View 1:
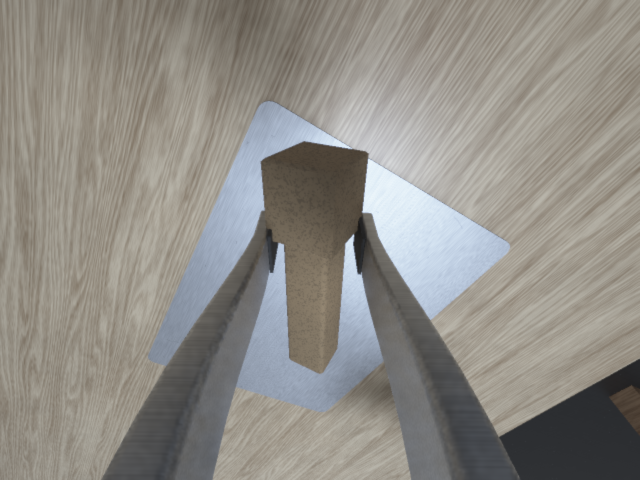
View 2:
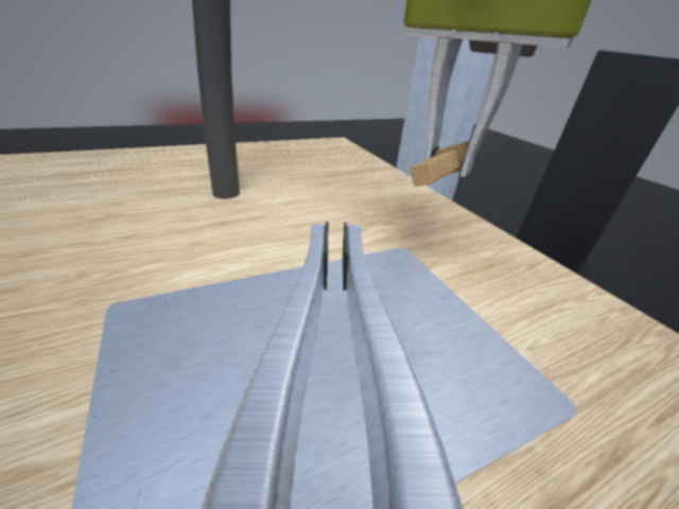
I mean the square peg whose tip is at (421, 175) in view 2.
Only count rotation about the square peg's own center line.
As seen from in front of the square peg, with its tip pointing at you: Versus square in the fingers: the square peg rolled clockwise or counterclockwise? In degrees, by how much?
28° counterclockwise
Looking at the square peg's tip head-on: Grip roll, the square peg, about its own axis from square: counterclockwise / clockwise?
counterclockwise
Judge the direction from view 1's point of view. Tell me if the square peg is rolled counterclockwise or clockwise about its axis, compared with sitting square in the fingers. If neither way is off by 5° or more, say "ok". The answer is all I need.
clockwise
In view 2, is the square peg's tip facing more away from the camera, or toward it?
toward
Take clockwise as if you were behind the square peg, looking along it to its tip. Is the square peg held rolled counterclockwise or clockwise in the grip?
clockwise
